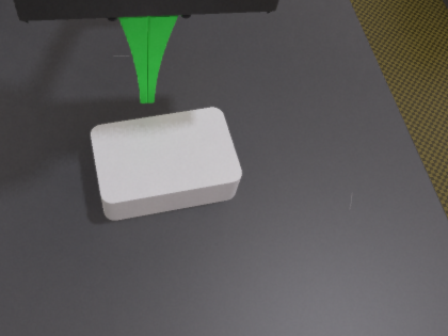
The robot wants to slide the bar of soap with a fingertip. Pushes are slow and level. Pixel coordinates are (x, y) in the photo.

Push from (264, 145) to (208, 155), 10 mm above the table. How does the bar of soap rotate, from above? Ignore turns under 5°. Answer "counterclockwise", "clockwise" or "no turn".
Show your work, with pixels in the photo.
In the photo, it goes mostly left.
The center of mass is at (164, 162).
The push's line passes through the center of mass.
Pushing left, through the center of mass, slides it with almost no turn.
Answer: no turn
